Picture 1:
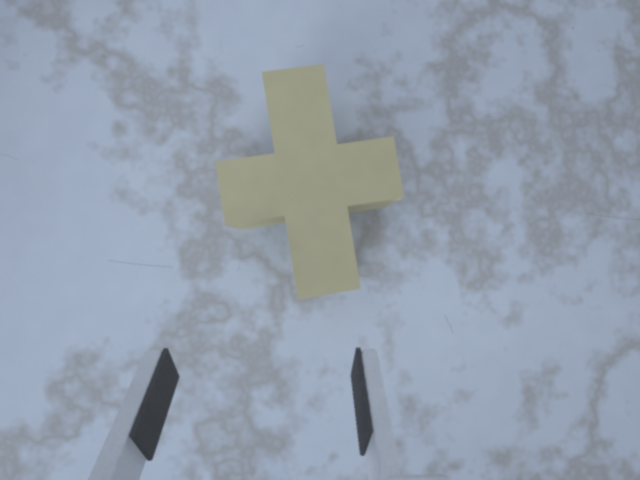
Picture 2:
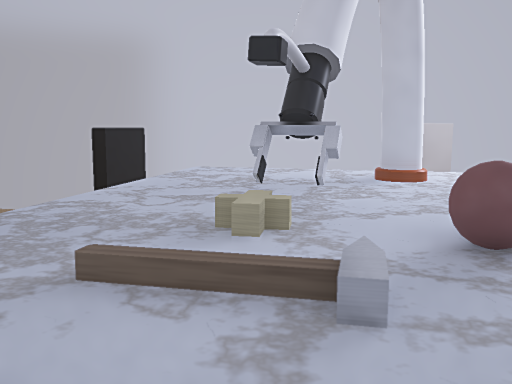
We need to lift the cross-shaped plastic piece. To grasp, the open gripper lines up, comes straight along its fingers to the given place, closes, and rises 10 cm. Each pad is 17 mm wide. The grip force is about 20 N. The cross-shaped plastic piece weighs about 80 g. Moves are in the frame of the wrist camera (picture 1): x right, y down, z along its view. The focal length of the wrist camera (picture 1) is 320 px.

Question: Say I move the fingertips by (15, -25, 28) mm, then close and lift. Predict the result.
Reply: It's held firmly, and lifts cleanly.

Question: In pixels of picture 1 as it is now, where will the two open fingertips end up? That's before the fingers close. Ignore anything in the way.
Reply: (241, 278) and (381, 279)

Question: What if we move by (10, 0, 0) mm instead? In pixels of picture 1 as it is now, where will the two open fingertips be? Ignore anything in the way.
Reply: (205, 362) and (382, 361)

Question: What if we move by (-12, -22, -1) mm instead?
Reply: (136, 296) and (317, 297)

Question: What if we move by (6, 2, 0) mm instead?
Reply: (191, 367) and (368, 365)

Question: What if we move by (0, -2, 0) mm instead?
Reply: (174, 357) and (352, 356)
